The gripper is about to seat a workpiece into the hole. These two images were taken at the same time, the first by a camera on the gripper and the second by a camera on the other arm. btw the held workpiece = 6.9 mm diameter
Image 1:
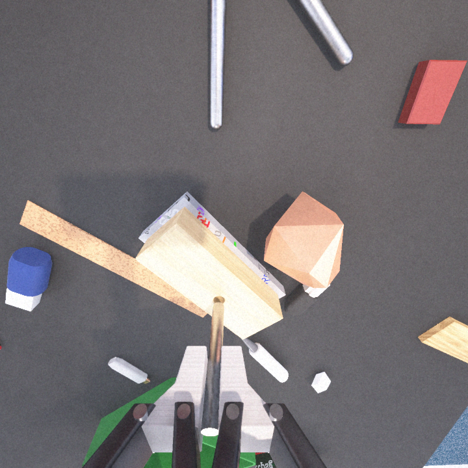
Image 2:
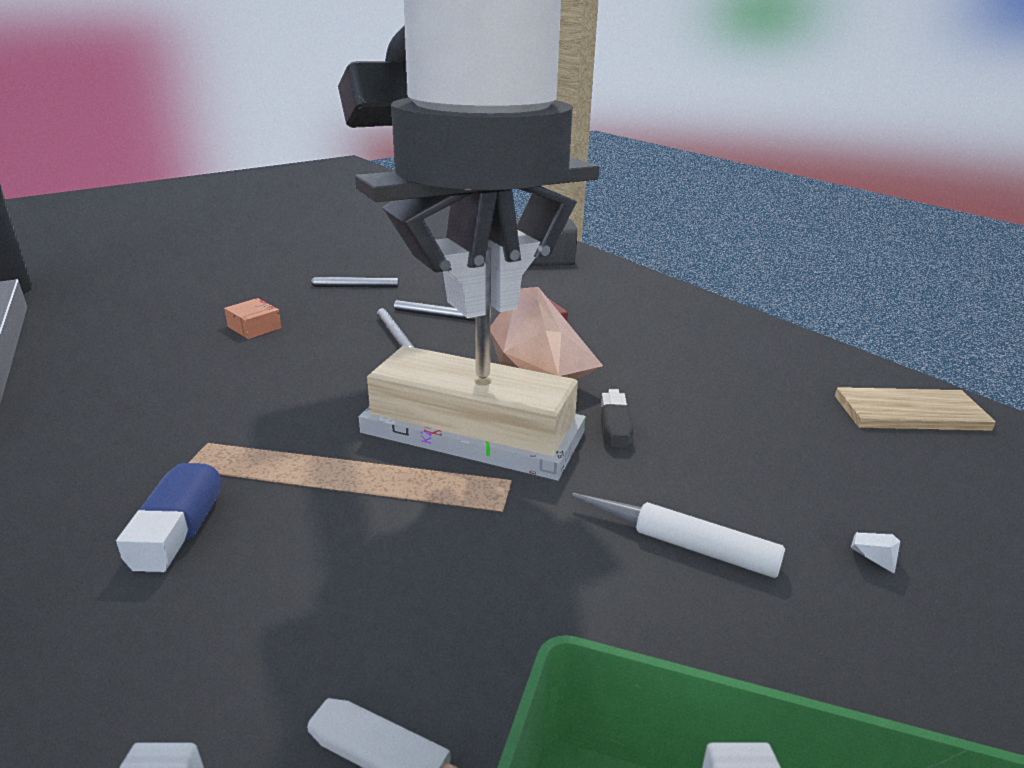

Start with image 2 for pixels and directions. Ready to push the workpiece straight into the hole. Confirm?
Yes. It's lined up and straight, so push it straight in.
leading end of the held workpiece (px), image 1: (218,303)
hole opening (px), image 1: (219,301)
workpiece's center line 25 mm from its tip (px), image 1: (216,340)
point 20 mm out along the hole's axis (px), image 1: (216,329)
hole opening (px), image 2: (482,381)
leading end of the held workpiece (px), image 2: (482,377)
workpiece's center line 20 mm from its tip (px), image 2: (483,339)
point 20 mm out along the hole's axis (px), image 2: (483,343)
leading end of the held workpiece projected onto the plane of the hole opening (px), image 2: (482,381)
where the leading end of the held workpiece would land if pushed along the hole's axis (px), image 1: (219,301)
